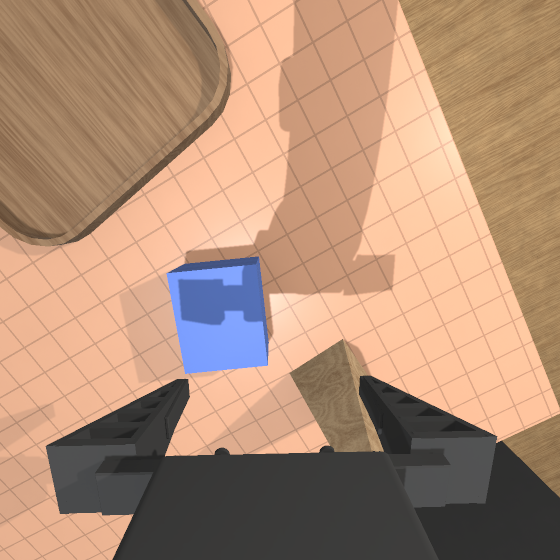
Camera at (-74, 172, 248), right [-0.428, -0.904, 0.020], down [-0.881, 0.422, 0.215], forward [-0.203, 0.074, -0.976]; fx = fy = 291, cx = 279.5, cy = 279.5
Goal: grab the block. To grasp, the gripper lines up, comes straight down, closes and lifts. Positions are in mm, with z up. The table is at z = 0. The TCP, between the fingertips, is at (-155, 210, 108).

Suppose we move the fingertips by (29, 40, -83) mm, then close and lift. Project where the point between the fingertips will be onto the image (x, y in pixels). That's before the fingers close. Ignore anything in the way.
(213, 318)

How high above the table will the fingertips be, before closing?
25 mm

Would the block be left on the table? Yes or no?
No

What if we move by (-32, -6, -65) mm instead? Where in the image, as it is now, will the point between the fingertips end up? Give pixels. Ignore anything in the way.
(299, 368)

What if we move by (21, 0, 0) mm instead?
(256, 353)
